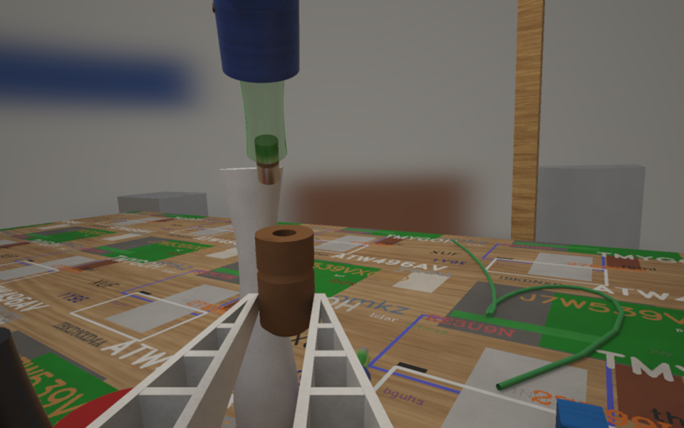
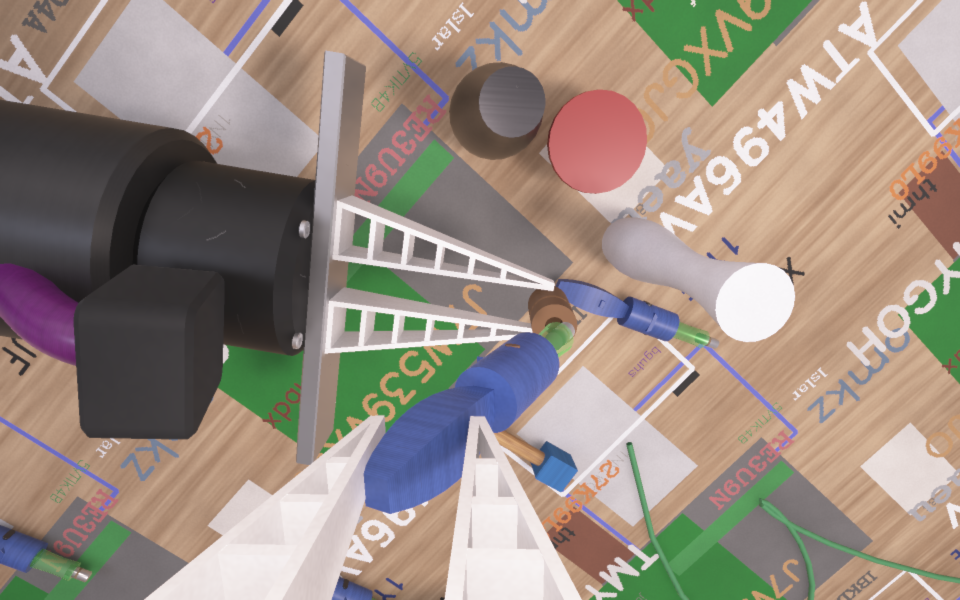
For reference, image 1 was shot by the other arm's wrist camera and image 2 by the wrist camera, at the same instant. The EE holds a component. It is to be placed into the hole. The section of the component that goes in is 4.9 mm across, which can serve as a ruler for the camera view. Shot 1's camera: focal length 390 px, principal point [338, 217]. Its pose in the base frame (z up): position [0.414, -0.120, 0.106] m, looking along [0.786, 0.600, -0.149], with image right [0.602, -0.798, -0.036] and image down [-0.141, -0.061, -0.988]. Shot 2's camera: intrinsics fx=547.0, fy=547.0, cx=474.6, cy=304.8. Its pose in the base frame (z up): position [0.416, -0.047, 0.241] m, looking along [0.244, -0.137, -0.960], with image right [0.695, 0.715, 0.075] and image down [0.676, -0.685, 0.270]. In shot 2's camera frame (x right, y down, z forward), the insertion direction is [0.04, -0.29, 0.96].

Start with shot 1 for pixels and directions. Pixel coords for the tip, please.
[268, 178]
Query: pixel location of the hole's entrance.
[284, 232]
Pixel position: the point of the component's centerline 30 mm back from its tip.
[259, 38]
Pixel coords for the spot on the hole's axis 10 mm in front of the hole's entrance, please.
[282, 189]
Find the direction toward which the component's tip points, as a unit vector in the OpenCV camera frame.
[-0.06, 0.76, 0.65]
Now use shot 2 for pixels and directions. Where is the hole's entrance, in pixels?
[554, 326]
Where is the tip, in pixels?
[566, 330]
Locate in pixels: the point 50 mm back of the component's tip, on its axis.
[481, 403]
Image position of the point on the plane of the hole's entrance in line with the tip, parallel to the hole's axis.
[561, 316]
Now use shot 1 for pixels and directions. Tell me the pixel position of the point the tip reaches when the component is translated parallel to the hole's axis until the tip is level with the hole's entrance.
[271, 230]
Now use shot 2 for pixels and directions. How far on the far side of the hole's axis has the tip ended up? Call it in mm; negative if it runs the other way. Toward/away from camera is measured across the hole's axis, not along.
-2
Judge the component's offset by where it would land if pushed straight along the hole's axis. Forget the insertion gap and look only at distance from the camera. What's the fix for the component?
Move it away from the camera.
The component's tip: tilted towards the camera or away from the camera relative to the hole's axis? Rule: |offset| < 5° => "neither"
away
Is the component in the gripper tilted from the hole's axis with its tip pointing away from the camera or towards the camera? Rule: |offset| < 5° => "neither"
away
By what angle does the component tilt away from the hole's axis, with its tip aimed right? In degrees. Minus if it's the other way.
24
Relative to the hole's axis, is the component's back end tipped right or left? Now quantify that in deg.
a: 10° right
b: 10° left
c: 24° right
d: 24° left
d
